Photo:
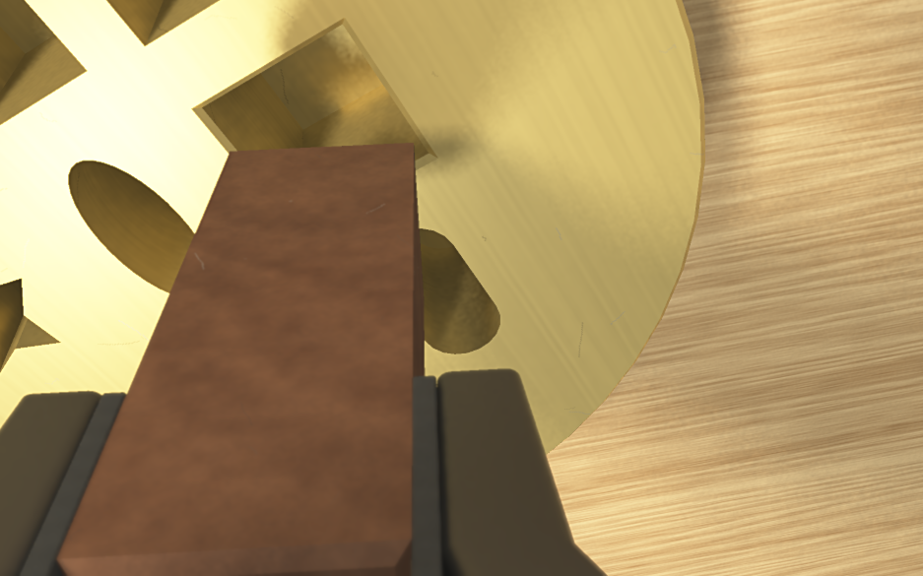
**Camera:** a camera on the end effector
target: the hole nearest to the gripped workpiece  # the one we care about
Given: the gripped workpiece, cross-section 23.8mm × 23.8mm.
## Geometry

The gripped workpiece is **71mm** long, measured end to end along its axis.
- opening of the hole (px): [318, 134]
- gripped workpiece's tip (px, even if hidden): [332, 223]
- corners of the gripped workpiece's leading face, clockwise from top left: [241, 155], [405, 147], [415, 286], [265, 293]
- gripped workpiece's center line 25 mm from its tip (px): [315, 326]
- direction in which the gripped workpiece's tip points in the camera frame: [-0.05, -0.52, 0.85]
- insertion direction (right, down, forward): [-0.11, -0.60, 0.79]
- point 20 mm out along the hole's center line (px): [317, 206]
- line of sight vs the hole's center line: 28°
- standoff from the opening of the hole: 16.9 mm
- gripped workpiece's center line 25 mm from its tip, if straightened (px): [332, 341]
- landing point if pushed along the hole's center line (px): [332, 162]

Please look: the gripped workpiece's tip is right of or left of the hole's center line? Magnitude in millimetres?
2.0 mm right

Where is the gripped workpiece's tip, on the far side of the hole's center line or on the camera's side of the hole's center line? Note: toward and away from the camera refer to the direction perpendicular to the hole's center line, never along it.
far side

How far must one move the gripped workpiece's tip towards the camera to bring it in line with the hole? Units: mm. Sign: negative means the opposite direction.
+4.7

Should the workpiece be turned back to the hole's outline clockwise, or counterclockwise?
counterclockwise

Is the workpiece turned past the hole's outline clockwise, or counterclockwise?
clockwise

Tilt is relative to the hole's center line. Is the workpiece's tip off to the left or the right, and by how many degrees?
The right, 4°

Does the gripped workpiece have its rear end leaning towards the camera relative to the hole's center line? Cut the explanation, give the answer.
yes

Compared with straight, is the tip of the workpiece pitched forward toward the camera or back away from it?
The tip is pitched back away from the camera.
